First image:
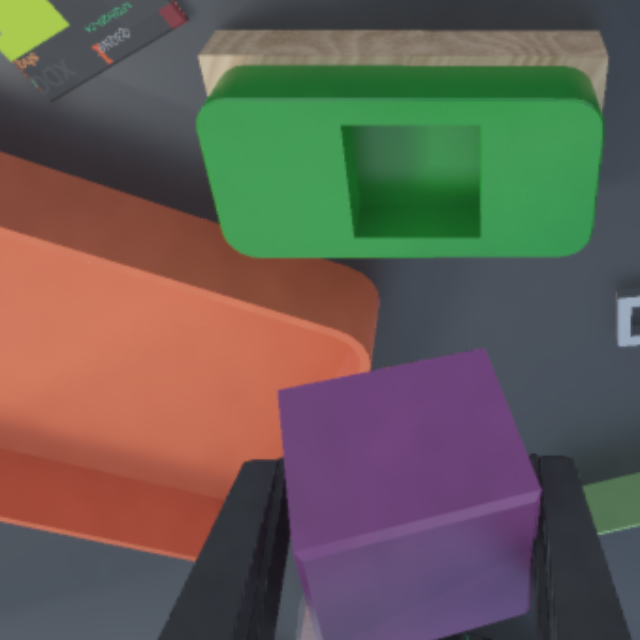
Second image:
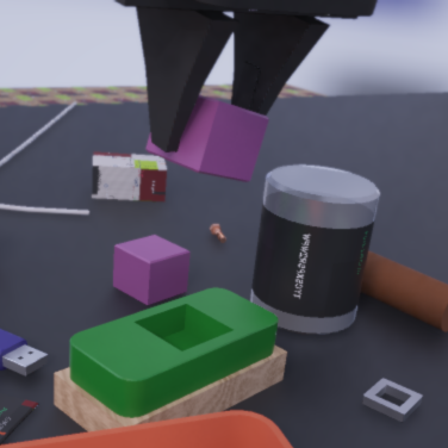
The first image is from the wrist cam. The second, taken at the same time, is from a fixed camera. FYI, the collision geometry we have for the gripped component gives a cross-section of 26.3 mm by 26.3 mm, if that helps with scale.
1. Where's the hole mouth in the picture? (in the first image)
[414, 184]

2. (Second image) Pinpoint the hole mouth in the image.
[184, 326]

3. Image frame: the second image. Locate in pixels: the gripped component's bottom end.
[198, 167]

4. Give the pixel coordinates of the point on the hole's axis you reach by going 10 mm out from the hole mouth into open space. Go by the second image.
[186, 302]

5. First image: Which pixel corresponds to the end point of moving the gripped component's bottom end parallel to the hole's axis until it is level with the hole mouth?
[415, 184]

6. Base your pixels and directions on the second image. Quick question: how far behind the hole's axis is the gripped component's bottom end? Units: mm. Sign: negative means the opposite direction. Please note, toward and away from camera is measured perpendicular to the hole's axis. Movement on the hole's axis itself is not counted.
0.2

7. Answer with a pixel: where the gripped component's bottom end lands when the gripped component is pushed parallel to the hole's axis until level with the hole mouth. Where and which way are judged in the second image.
[184, 325]

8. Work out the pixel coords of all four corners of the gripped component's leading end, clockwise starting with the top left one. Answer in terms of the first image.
[284, 388], [477, 349], [476, 463], [310, 503]

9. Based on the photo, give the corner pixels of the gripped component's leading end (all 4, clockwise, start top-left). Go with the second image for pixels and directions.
[148, 152], [197, 162], [246, 182], [198, 172]

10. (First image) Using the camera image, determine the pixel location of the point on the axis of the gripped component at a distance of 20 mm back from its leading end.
[421, 562]

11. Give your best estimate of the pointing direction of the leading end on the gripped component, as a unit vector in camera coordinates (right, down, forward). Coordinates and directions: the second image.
[-0.30, 0.93, 0.22]

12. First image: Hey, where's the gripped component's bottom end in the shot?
[390, 429]

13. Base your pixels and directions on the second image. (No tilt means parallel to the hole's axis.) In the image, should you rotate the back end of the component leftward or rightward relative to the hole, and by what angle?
Leftward, 11°

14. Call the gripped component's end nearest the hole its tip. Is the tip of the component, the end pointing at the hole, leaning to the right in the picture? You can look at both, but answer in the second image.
No

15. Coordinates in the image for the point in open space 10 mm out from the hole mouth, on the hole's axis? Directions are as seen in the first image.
[411, 213]

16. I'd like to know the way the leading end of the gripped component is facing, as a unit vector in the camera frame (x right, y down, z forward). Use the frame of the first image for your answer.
[-0.28, -0.60, 0.75]

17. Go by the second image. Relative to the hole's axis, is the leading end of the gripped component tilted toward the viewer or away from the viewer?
toward

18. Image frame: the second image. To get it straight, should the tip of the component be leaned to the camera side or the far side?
Lean it 10° to the far side.

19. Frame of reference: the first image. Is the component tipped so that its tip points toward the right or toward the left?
Its tip points toward the left.

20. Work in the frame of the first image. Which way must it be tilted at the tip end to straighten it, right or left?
right
